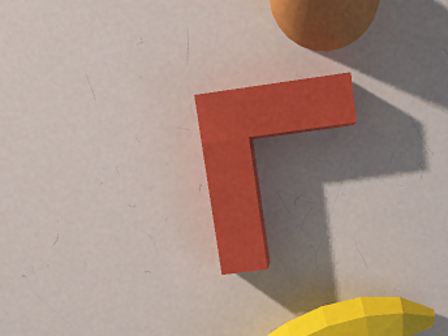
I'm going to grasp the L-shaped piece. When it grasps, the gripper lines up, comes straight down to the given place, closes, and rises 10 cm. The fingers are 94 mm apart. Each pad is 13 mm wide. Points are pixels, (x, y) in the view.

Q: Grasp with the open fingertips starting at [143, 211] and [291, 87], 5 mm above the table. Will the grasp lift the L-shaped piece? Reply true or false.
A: false
